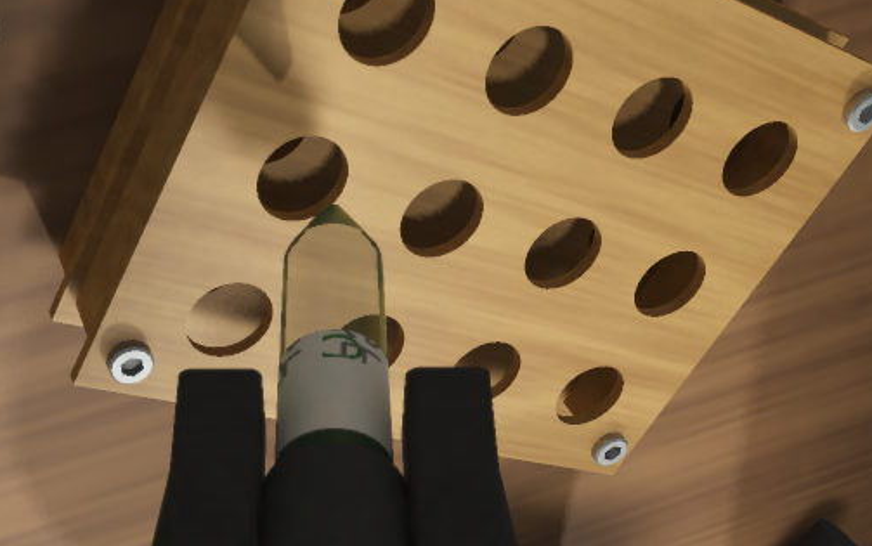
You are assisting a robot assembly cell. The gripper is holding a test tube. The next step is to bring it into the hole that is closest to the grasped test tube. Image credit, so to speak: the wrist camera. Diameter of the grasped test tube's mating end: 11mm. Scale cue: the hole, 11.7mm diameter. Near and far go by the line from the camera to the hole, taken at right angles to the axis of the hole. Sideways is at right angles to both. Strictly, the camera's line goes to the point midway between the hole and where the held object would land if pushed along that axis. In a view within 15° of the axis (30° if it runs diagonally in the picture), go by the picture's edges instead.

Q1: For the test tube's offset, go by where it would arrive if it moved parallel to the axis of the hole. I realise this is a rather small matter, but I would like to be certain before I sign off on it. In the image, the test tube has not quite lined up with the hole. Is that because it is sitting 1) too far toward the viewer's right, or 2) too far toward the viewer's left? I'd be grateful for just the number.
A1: 1
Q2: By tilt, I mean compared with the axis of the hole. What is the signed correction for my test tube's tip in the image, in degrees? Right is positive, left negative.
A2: -18°
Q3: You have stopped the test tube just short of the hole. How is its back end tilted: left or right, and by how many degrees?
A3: Left, 18°
